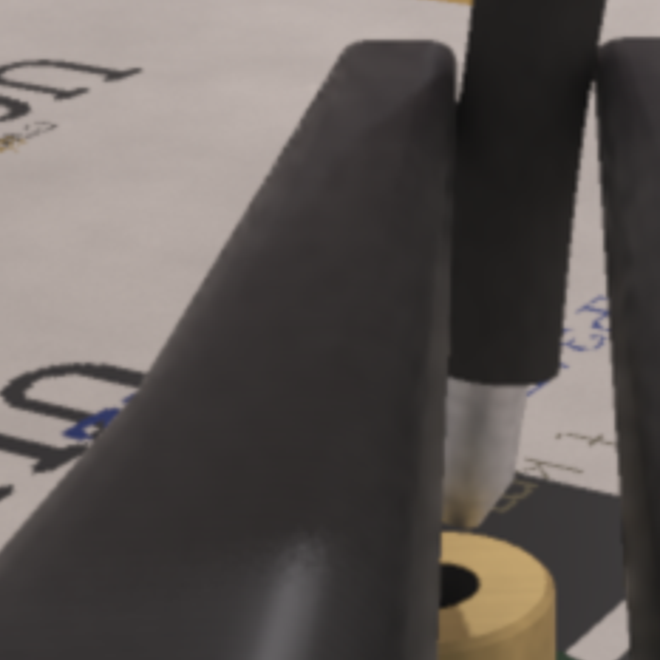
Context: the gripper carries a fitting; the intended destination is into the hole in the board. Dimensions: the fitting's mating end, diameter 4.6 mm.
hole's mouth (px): [427, 585]
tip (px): [460, 520]
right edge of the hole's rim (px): [480, 583]
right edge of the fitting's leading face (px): [480, 522]
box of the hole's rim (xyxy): [373, 561, 480, 611]
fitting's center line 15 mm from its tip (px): [504, 231]
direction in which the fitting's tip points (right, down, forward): [-0.17, 0.96, 0.21]
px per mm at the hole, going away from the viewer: 9.5
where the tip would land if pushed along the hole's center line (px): [461, 569]
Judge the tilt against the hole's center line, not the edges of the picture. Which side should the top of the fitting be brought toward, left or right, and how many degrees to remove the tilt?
Left, 9°
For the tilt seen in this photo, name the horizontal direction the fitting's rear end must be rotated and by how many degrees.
Left, 9°
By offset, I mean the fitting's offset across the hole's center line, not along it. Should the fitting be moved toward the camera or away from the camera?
toward the camera
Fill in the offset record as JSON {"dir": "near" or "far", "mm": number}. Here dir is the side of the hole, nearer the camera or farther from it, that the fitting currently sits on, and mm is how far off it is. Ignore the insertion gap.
{"dir": "far", "mm": 1.6}
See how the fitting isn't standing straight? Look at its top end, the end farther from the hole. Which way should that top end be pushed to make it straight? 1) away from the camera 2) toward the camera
2
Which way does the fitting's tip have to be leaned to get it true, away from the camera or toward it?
Away
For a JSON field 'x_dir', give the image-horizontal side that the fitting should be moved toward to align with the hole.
left
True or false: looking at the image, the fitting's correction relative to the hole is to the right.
False
